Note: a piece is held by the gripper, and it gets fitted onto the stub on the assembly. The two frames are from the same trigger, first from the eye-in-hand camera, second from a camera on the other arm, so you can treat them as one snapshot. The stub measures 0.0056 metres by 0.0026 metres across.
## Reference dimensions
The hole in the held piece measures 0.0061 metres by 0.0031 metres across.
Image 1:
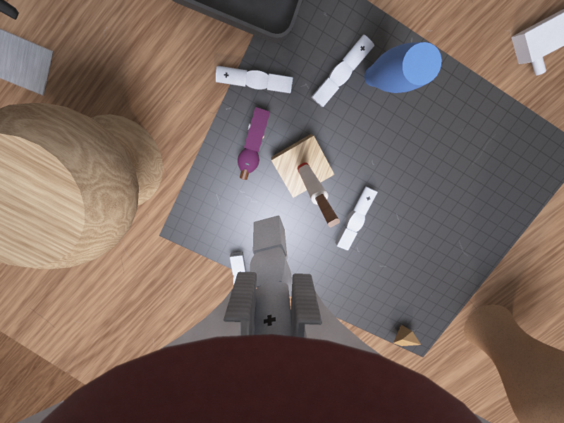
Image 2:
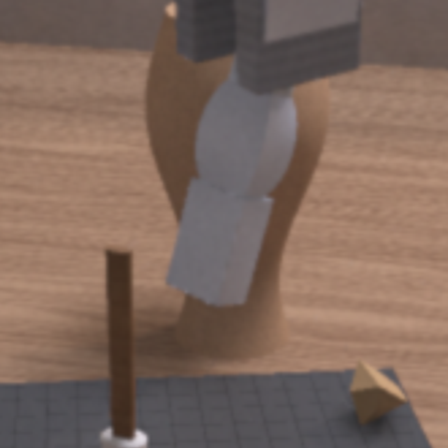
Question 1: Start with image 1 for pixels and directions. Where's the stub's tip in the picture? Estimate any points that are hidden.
(333, 222)
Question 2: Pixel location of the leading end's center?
(269, 225)
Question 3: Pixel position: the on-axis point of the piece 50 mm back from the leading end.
(272, 318)
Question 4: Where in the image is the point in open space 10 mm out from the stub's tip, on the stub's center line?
(338, 230)
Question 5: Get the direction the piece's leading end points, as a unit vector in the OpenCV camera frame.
[-0.05, -0.58, 0.81]
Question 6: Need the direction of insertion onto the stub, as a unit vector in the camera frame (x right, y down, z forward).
[-0.03, -0.31, 0.95]
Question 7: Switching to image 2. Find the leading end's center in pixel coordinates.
(204, 293)
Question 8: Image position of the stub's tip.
(118, 248)
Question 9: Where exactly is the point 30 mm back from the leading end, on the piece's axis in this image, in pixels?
(248, 131)
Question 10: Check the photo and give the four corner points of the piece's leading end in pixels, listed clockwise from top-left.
(163, 283), (193, 281), (245, 304), (216, 307)
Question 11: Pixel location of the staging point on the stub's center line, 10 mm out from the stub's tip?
(117, 201)
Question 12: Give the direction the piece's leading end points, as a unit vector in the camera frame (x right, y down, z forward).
[-0.26, 0.92, 0.30]
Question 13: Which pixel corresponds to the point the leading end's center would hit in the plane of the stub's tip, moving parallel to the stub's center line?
(204, 302)
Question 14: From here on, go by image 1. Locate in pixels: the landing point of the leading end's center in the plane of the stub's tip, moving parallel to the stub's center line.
(269, 224)
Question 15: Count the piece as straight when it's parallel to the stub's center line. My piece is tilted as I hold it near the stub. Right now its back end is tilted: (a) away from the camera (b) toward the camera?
a
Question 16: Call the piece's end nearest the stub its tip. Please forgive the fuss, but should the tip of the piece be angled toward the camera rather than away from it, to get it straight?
No
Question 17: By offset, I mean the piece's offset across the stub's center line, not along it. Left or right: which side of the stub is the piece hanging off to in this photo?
left
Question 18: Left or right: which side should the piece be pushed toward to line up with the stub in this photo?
right
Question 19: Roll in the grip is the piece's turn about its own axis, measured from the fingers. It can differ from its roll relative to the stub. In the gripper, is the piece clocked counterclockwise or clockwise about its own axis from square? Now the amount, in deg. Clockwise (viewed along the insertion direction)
Counterclockwise, 18°
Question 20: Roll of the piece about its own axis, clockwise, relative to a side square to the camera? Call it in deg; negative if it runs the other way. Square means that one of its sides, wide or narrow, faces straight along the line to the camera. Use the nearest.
-16
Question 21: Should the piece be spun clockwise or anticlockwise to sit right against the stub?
anticlockwise
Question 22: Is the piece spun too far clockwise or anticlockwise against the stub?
clockwise
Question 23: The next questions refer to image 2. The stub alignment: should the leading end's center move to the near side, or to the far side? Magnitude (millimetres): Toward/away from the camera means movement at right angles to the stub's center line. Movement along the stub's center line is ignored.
Far side, 25.1 mm
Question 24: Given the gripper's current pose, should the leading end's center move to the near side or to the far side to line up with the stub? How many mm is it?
Far side, 25.1 mm
